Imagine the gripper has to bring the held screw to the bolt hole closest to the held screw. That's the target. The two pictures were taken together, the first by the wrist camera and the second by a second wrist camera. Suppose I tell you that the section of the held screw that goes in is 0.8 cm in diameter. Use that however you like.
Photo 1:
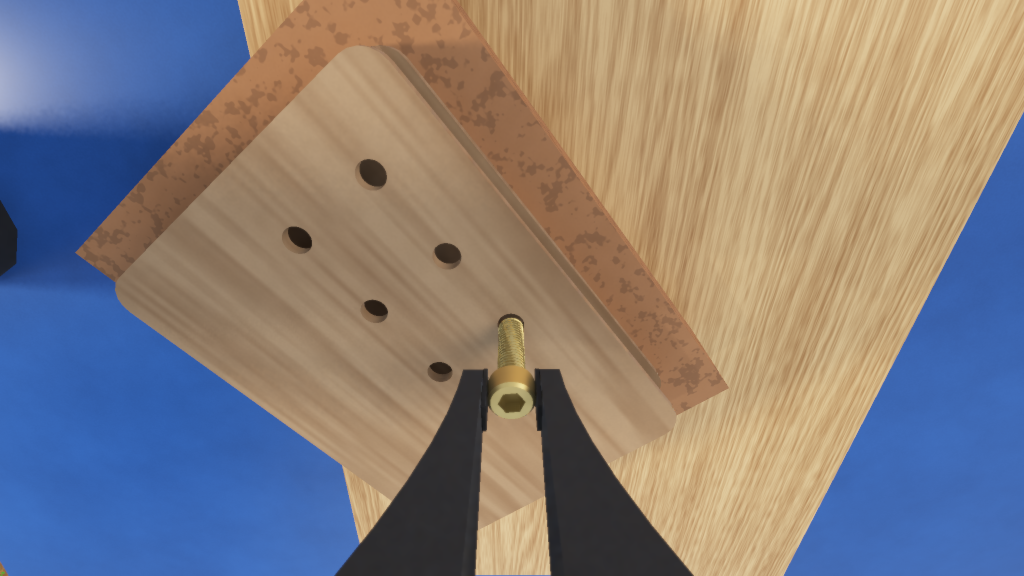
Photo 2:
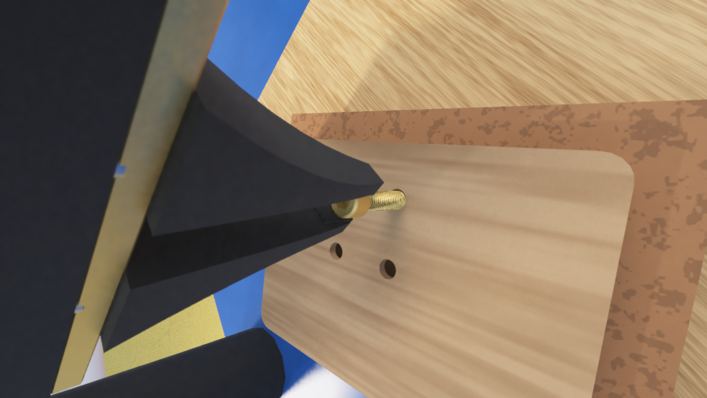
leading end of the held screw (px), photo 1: [511, 327]
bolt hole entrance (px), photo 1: [510, 325]
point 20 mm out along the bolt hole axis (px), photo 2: [368, 198]
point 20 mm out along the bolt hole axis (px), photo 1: [511, 363]
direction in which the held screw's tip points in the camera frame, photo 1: [-0.01, -0.47, 0.88]
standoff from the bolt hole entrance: 0 mm
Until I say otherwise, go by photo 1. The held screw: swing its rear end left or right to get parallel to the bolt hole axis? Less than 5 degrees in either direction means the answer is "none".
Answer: none
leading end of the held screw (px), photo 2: [397, 200]
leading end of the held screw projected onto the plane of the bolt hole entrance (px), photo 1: [511, 327]
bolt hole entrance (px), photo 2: [396, 199]
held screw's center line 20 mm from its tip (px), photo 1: [511, 366]
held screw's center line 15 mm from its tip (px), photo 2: [377, 200]
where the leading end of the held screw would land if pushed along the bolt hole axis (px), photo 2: [398, 200]
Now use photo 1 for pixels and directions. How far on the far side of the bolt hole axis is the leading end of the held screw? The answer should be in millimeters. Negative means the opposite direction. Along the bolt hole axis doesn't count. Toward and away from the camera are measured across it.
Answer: 1
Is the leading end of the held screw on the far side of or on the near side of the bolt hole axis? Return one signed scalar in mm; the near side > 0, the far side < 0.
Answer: -1
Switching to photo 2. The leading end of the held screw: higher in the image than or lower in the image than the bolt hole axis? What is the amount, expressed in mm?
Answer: 1 mm lower
